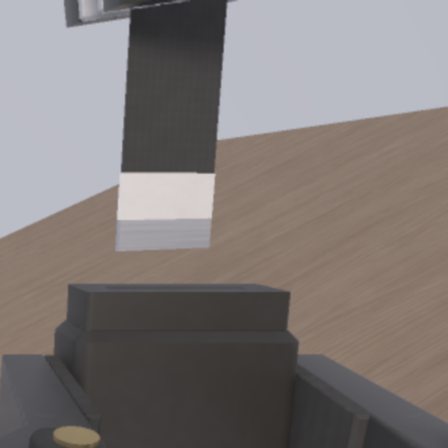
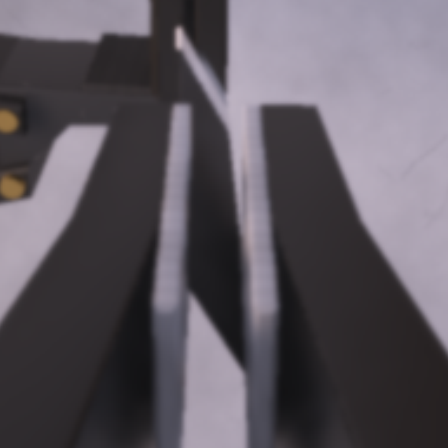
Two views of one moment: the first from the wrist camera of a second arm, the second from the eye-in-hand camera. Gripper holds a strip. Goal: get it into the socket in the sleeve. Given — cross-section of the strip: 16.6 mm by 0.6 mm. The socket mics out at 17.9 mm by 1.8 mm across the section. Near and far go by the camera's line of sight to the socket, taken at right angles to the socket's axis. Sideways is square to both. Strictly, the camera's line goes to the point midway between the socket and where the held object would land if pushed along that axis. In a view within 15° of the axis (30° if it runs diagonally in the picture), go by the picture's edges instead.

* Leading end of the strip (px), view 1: (163,249)
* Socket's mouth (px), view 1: (175,287)
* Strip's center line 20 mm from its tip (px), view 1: (174,95)
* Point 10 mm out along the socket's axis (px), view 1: (180,212)
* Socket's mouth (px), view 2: (190,47)
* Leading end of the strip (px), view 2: (201,56)
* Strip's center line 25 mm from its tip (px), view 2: (209,154)
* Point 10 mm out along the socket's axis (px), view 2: (192,81)
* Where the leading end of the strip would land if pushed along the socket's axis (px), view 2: (200,40)
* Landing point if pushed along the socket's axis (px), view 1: (161,286)
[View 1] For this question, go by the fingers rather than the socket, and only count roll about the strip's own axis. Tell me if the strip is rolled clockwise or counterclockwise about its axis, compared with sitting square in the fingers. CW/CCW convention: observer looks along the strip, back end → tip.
Counterclockwise
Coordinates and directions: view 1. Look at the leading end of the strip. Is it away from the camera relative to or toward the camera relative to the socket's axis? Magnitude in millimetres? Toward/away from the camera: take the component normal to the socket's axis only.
1.1 mm away
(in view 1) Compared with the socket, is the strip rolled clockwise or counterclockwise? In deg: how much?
26° counterclockwise
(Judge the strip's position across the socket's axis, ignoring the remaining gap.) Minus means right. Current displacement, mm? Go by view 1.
1.8 mm
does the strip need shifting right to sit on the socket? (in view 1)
yes
